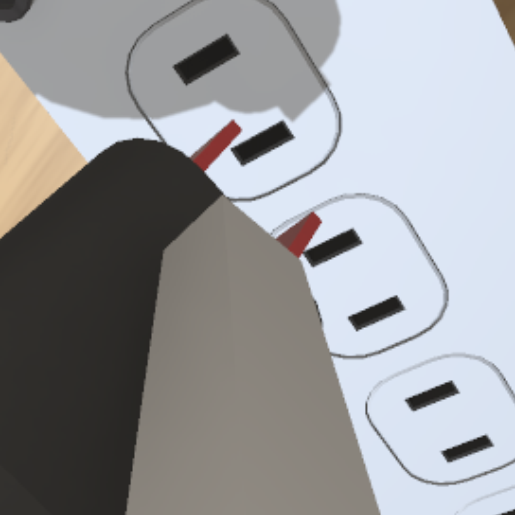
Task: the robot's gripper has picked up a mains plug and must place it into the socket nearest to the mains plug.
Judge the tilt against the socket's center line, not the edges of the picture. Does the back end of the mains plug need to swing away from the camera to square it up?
Yes

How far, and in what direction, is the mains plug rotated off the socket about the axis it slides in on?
14 degrees counterclockwise

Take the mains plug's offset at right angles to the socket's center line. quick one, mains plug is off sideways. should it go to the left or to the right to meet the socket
to the left

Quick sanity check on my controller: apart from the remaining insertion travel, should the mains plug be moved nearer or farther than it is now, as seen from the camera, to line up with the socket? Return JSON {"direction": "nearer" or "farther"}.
{"direction": "nearer"}

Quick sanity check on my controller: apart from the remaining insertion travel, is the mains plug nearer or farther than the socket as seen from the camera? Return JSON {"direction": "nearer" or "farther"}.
{"direction": "farther"}

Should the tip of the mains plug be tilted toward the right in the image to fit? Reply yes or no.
no

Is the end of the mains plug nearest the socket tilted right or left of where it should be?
right

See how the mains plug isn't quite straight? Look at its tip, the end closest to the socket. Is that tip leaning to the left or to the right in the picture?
Right
